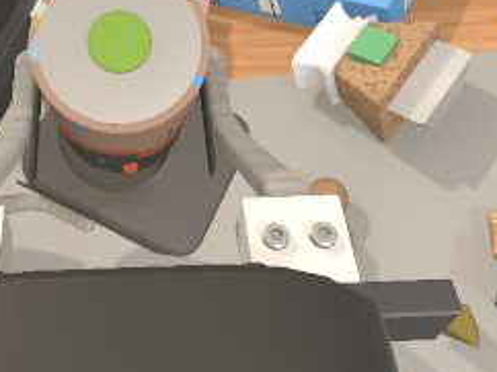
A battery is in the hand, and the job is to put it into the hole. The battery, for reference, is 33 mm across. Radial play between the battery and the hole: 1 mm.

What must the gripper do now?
Swing the battery's rear end 6° to the right, pivoting on its tip. Shift the battery 2 mm to the right. Then push it straight in.
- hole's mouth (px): [119, 131]
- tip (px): [121, 112]
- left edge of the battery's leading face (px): [60, 112]
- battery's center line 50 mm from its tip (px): [120, 60]
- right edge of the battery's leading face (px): [182, 112]
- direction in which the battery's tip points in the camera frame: [-0.04, 0.17, 0.98]
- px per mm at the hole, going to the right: 3.2
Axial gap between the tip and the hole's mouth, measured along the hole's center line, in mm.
Can't tell exactly from nearly end-on: probably 27 to 49 mm. A side view would settle it.
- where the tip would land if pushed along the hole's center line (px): [111, 130]
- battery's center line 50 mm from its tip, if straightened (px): [147, 66]
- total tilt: 6°
